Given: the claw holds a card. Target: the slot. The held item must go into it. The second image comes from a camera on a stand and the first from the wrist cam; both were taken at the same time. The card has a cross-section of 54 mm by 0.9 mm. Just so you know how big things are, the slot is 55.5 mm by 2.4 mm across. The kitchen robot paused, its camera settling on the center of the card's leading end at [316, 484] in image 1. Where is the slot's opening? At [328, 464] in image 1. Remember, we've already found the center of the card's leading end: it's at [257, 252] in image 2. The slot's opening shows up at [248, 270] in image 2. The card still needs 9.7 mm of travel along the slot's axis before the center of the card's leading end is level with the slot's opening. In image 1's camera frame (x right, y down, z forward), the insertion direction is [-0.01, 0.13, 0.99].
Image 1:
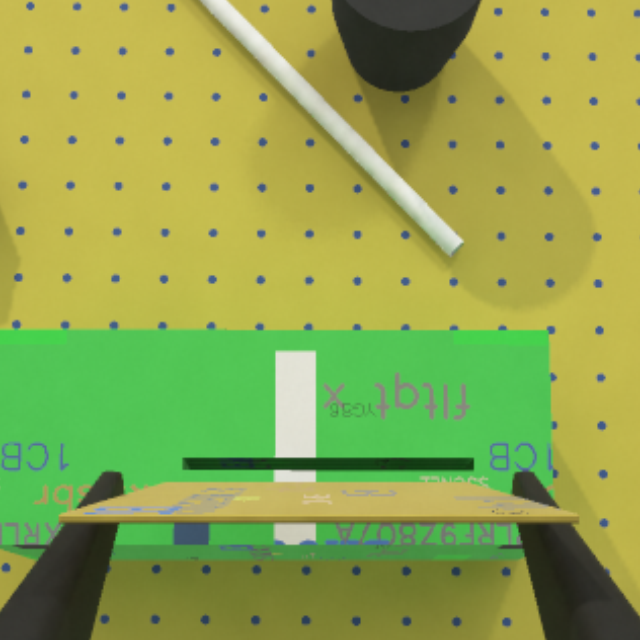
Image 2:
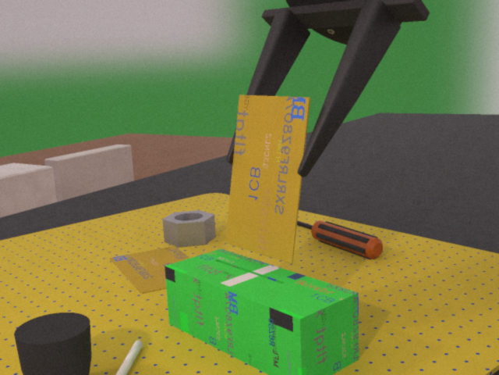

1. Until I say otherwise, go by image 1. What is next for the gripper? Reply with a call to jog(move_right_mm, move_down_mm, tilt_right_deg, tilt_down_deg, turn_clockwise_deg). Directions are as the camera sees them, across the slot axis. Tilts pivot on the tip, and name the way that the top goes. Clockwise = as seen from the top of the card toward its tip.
jog(2.3, -5.3, 0, -11, 0)
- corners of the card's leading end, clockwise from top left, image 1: [175, 481], [458, 481], [458, 486], [175, 486]
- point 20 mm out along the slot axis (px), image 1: [330, 445]
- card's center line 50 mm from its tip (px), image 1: [317, 499]
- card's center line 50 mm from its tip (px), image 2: [266, 162]
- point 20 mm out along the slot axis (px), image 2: [246, 236]
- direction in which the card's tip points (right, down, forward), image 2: [-0.10, 0.99, 0.09]
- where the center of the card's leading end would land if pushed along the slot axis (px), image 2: [257, 269]
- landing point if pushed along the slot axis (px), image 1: [316, 491]
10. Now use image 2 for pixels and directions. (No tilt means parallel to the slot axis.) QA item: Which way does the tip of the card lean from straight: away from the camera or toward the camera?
The tip leans 7° toward the camera.
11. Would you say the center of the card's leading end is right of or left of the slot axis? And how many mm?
right, 5.5 mm
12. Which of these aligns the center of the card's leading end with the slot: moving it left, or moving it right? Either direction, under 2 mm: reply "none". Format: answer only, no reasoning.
left
